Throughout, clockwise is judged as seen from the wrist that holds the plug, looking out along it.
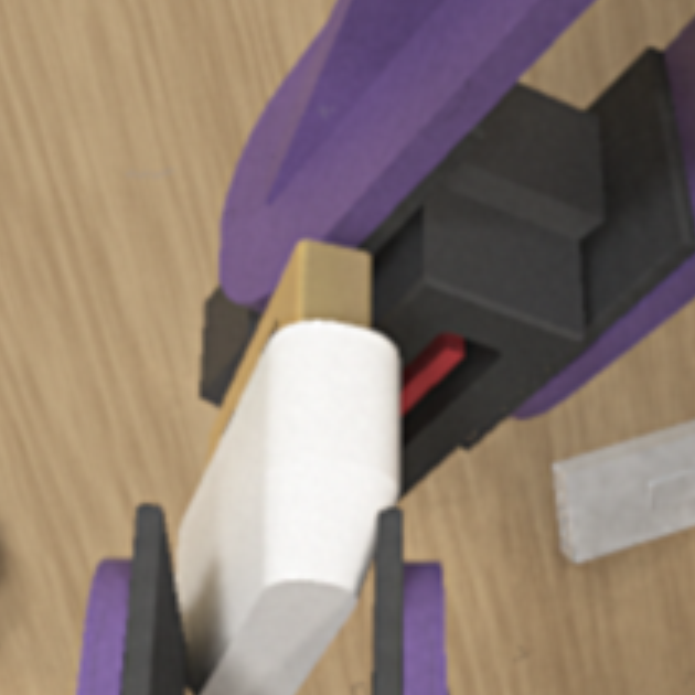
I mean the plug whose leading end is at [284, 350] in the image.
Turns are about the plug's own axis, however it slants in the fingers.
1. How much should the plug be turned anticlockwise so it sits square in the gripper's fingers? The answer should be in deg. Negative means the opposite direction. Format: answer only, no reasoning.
18
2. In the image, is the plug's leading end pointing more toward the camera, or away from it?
away
